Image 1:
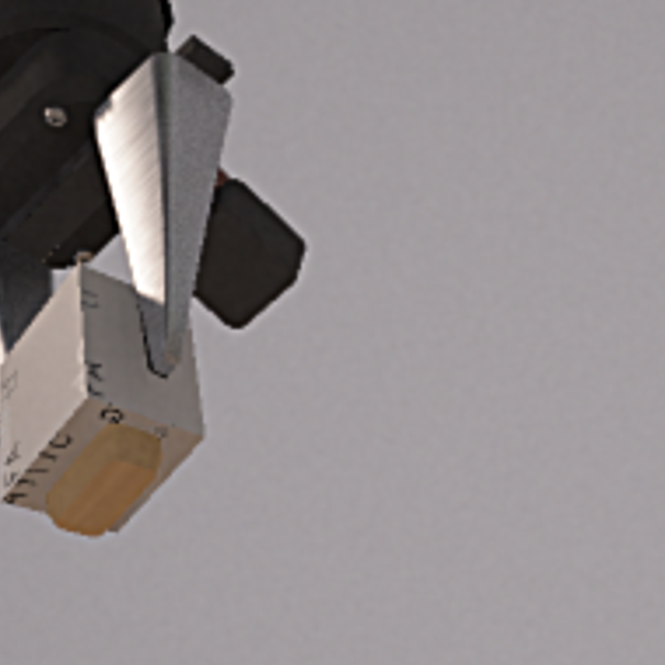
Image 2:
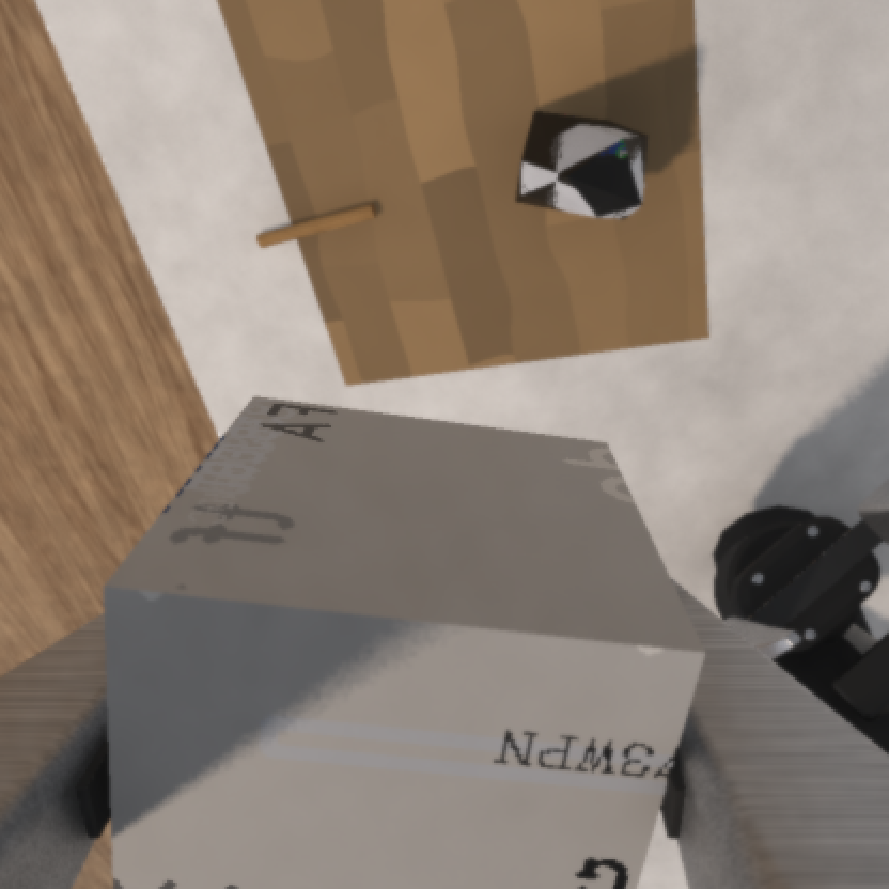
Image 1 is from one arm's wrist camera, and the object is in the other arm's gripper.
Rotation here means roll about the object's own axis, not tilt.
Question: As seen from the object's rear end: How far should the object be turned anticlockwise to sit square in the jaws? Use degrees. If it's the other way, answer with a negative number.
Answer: 8.5
